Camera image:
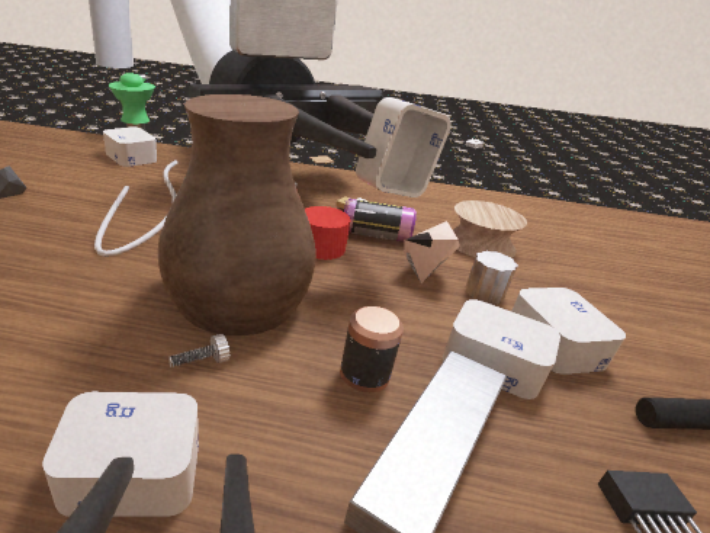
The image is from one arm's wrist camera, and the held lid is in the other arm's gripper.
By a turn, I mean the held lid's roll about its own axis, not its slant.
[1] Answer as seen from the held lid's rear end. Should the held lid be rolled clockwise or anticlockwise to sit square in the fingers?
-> Clockwise
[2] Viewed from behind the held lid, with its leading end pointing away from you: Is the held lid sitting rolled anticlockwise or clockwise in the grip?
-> Anticlockwise
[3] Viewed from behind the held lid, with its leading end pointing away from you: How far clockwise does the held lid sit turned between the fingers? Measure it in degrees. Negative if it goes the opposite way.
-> -14
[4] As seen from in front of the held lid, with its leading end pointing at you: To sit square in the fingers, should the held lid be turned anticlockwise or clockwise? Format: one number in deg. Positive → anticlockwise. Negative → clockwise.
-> 14
